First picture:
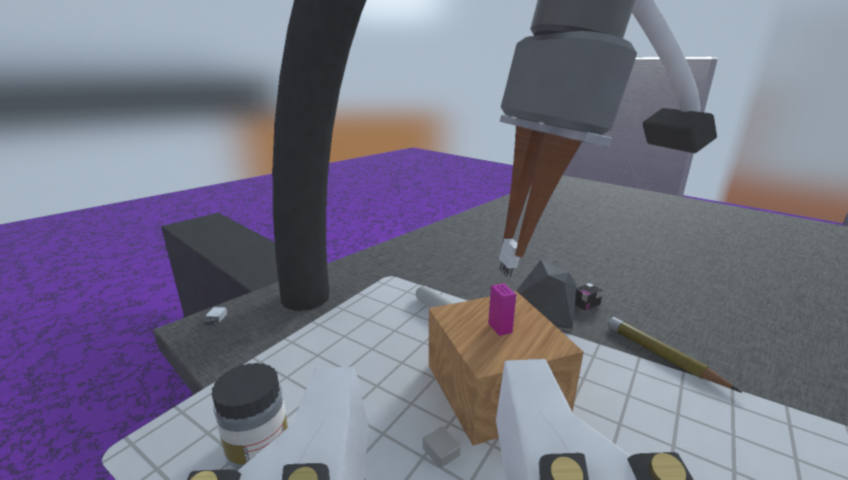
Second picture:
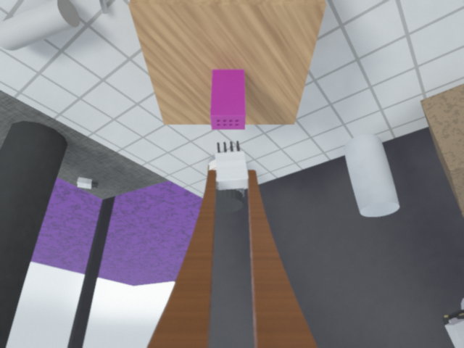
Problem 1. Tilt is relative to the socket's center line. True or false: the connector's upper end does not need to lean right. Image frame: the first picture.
true

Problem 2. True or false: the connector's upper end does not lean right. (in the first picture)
false
